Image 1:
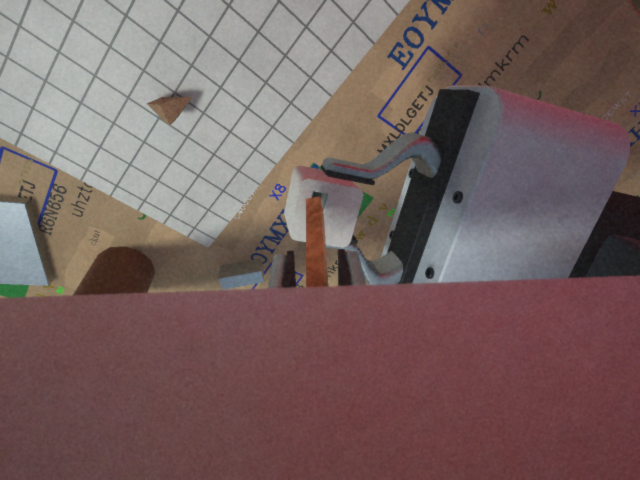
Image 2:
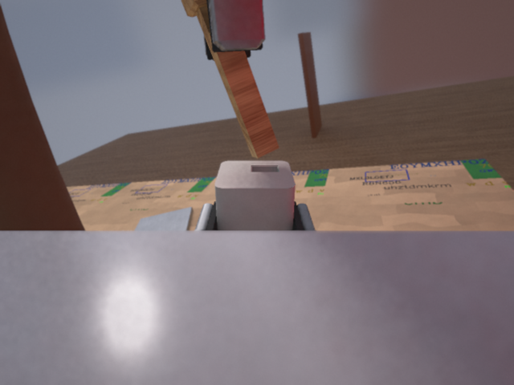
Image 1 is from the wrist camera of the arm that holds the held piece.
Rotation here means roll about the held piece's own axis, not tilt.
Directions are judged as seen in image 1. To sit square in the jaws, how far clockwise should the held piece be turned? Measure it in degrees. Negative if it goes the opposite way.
7
